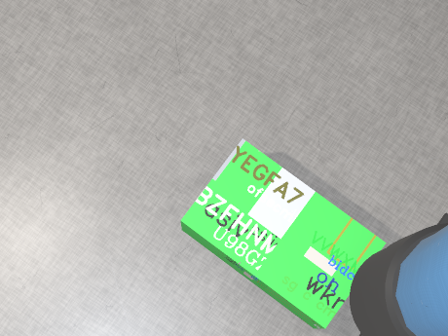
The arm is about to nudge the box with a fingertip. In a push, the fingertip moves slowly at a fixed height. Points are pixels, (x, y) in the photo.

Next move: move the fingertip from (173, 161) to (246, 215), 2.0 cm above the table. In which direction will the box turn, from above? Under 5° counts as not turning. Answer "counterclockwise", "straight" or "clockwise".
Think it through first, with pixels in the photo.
In the photo, it goes mostly right.
The center of mass is at (279, 236).
The push's line passes through the center of mass.
Pushing right, through the center of mass, slides it with almost no turn.
Answer: straight
